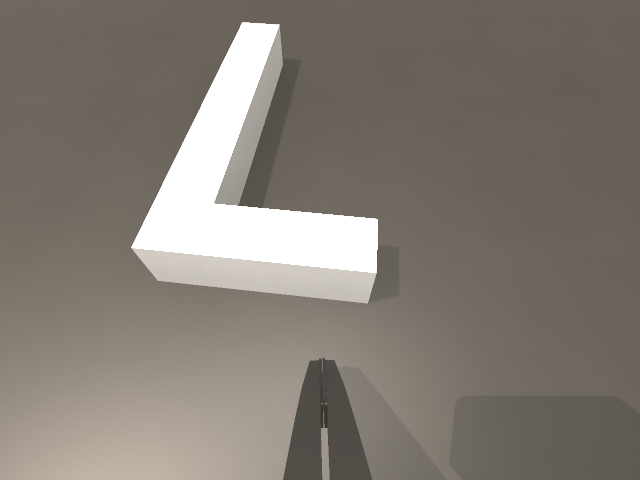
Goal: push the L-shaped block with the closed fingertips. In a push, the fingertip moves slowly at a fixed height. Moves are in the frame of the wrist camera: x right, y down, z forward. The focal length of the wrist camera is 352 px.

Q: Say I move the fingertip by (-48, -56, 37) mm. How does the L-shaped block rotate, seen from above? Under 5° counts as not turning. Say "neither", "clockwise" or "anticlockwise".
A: clockwise

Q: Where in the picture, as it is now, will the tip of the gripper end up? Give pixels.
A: (206, 203)

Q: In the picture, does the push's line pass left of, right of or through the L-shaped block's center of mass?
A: Left of it

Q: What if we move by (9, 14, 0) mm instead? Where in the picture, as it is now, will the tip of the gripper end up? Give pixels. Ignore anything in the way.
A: (352, 414)
